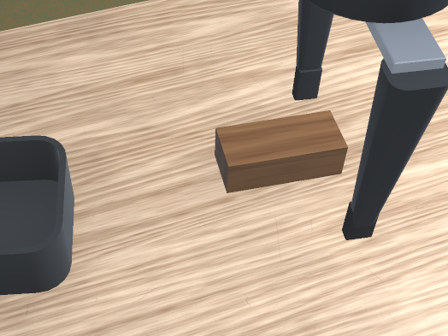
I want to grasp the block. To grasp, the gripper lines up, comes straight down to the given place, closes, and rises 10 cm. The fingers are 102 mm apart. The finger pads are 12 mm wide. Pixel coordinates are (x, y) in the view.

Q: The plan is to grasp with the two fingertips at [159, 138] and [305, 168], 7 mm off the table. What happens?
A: A finger hits the block on the way in.
